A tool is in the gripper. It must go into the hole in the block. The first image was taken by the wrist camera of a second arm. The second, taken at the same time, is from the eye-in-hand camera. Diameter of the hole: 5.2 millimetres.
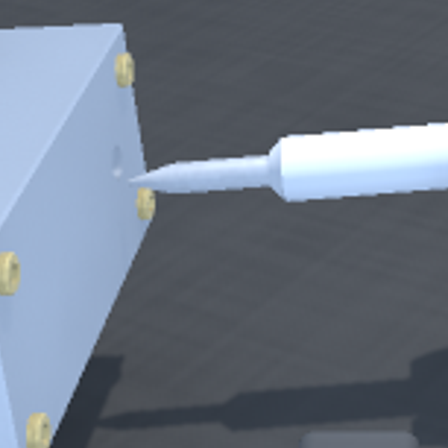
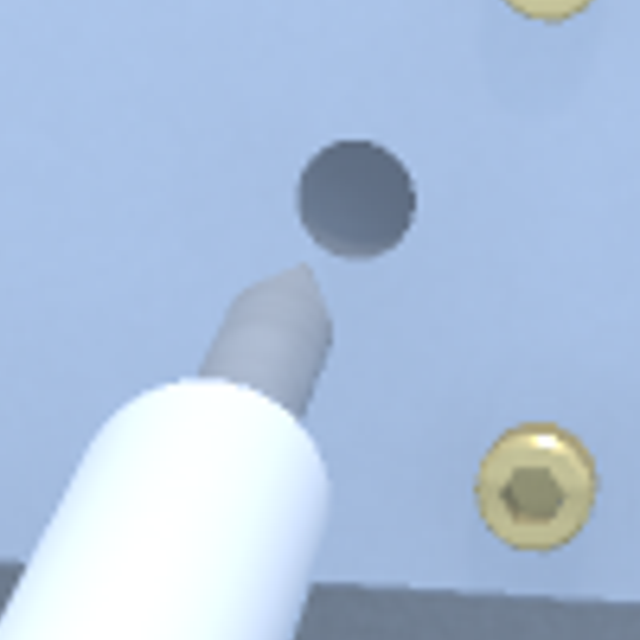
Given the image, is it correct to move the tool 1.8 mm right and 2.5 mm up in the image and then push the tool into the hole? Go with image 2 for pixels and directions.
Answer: No. Tilt the tool's tail end 5° left, pivoting on its tip. Then make that move, and guide it straight in.
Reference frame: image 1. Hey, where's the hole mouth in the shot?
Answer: (117, 161)
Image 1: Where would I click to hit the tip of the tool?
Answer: (128, 182)
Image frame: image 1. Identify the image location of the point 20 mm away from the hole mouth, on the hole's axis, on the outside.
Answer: (248, 156)
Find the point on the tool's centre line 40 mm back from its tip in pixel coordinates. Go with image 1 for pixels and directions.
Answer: (395, 160)
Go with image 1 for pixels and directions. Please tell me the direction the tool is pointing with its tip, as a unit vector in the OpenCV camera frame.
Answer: [-1.00, 0.08, 0.01]
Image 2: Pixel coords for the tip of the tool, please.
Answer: (304, 271)
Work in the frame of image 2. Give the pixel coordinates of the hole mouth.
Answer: (355, 199)
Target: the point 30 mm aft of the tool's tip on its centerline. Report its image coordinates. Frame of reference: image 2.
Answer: (167, 589)
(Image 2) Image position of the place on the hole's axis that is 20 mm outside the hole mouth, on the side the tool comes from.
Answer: (231, 382)
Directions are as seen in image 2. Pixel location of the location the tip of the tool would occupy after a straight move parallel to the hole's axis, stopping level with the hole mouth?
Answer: (314, 256)
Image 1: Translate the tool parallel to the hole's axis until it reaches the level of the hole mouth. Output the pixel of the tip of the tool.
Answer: (116, 182)
